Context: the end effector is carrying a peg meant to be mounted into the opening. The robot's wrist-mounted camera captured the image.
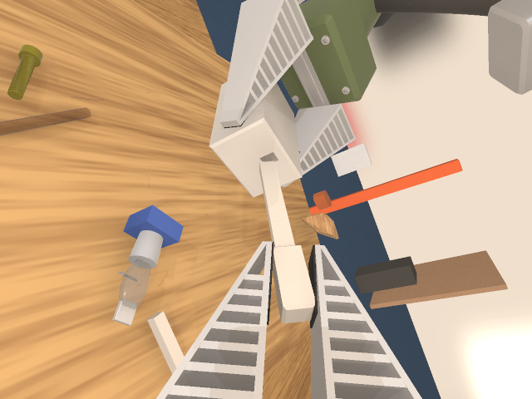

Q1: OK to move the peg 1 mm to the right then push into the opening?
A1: No. Swing the peg's tail end 7° to the left and 3° away from the viewer, pivoting on its tip. Twist it 31° anticlockwise, as seen from its tail end. Then make that move, and guide it straight in.
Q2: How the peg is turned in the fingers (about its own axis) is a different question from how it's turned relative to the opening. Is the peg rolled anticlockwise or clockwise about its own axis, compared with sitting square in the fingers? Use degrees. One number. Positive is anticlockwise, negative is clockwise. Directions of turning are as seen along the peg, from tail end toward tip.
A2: +1
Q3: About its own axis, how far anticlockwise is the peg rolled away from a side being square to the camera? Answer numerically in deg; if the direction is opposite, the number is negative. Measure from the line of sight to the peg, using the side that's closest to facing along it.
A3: -11
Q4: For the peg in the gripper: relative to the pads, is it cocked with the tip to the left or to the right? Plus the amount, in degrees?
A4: 11° left
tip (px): [266, 165]
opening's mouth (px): [269, 159]
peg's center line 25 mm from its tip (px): [273, 197]
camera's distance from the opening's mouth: 16.5 cm
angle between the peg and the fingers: 12°
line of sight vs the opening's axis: 38°
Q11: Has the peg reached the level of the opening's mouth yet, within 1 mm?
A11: no
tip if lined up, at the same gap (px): [269, 165]
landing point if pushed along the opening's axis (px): [266, 159]
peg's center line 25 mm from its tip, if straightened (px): [267, 200]
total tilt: 8°
